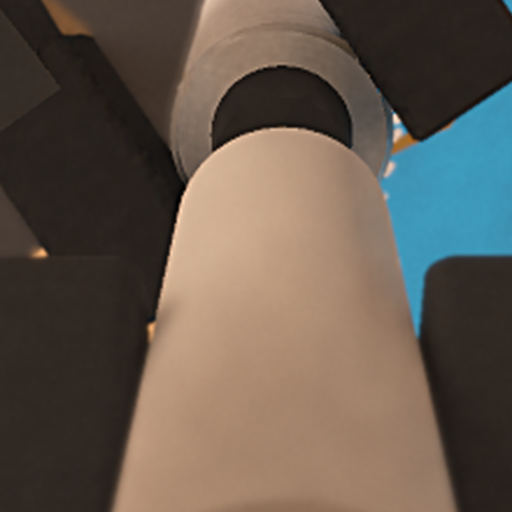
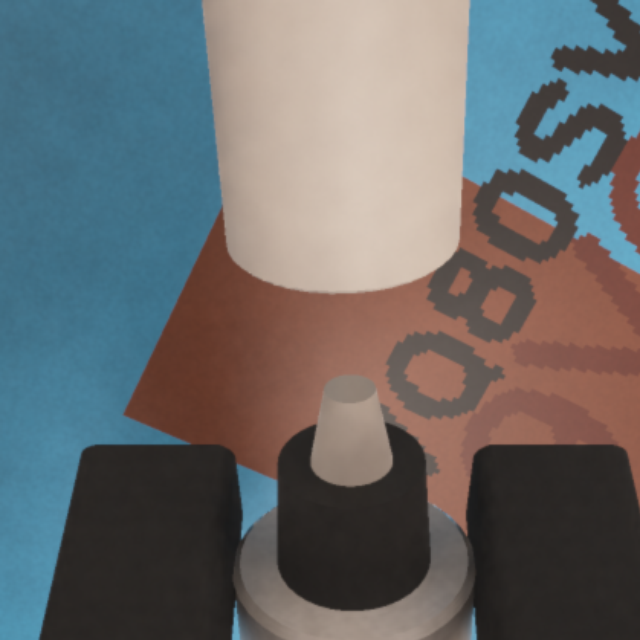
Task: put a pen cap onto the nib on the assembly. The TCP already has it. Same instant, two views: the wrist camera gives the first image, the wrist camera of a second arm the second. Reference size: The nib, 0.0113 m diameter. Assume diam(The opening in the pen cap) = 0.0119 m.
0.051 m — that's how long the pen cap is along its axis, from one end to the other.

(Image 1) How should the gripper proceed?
It's lined up and straight, so slide it straight on.

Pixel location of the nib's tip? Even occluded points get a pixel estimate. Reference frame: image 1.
(281, 185)

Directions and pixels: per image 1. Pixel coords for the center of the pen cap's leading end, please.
(284, 229)

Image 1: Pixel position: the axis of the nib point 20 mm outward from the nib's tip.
(279, 279)

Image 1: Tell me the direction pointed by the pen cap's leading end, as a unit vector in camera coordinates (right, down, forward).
[-0.01, -0.30, 0.95]

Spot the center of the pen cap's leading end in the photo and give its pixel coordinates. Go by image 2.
(343, 240)

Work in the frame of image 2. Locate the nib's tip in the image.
(349, 388)

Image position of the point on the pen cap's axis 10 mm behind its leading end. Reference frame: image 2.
(338, 68)

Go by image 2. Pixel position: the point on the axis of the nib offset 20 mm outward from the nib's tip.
(342, 76)

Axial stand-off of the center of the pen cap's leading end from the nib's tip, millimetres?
10 mm

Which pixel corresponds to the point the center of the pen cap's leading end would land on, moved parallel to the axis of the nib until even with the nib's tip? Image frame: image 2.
(346, 387)

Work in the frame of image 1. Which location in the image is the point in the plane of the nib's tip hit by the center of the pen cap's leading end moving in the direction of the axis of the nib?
(284, 185)

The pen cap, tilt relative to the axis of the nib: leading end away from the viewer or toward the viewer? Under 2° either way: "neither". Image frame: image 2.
neither
